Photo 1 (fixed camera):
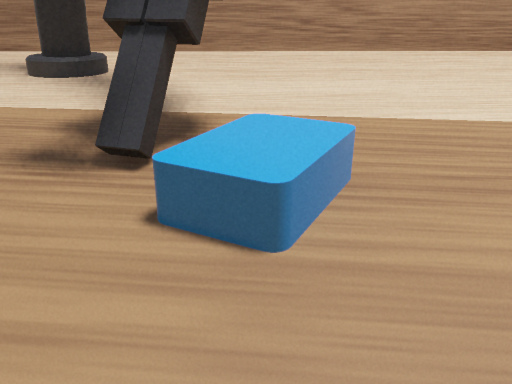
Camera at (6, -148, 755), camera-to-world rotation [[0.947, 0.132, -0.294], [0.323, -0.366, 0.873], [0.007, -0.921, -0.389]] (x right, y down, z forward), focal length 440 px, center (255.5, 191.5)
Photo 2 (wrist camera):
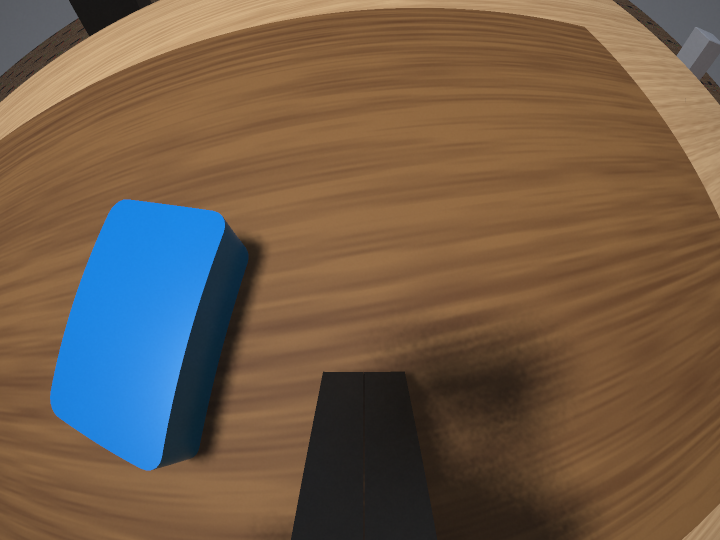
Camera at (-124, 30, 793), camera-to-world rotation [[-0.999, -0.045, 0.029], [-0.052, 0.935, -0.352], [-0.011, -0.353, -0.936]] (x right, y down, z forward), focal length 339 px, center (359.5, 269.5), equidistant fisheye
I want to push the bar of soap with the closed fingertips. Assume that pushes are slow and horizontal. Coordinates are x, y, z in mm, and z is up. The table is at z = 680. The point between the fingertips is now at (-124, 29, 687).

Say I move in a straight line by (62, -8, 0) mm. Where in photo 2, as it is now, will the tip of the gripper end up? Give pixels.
(184, 347)

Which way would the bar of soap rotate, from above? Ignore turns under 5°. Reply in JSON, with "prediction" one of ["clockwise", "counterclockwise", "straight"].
{"prediction": "straight"}

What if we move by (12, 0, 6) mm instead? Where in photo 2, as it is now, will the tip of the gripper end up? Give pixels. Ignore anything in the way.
(321, 386)

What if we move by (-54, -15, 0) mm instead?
(526, 344)
